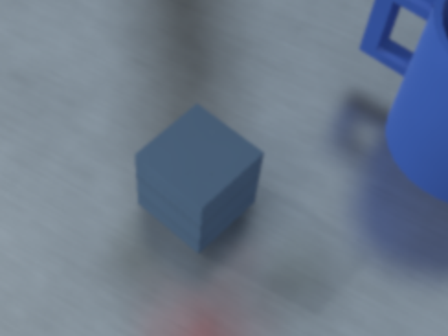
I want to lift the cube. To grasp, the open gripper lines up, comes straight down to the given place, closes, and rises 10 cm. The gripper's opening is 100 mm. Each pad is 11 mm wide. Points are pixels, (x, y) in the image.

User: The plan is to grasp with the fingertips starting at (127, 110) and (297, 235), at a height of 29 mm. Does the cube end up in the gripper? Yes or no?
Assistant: Yes
